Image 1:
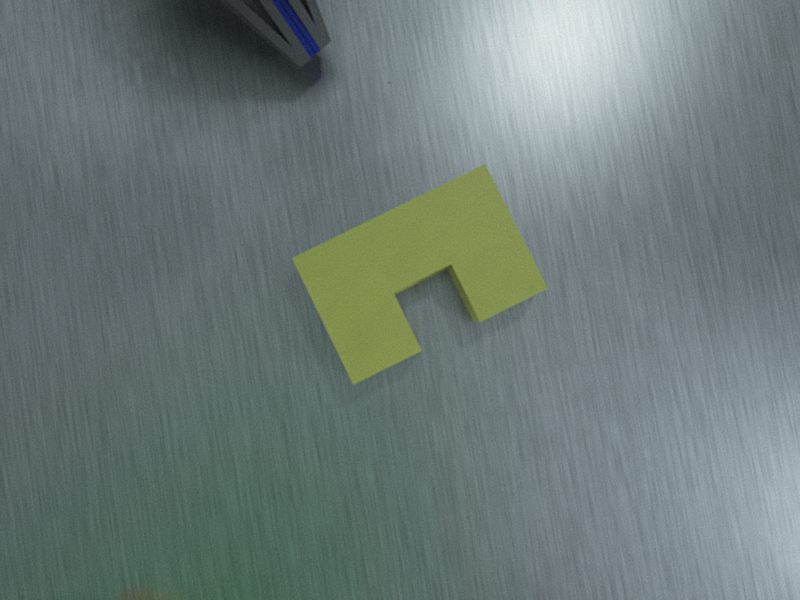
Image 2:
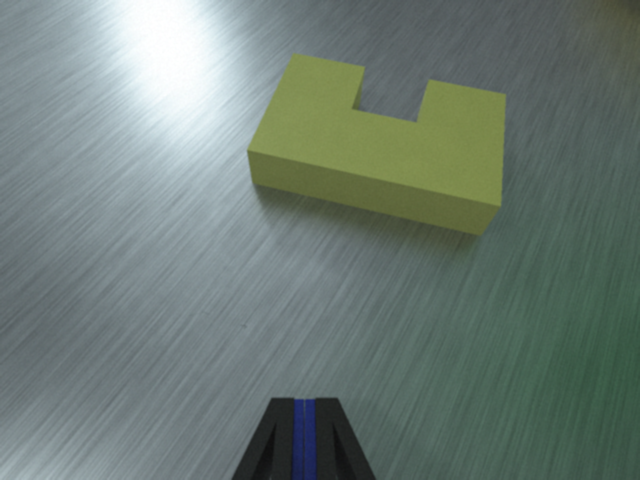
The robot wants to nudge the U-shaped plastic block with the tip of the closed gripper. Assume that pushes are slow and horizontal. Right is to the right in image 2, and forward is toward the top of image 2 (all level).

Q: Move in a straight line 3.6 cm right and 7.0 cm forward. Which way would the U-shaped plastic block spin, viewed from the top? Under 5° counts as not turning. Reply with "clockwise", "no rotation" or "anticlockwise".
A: anticlockwise

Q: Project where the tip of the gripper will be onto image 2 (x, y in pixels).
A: (430, 162)

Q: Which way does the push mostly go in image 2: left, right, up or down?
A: up

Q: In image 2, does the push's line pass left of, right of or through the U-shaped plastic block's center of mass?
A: Right of it

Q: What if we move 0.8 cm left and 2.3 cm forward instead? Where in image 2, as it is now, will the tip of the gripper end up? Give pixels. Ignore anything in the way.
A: (274, 309)
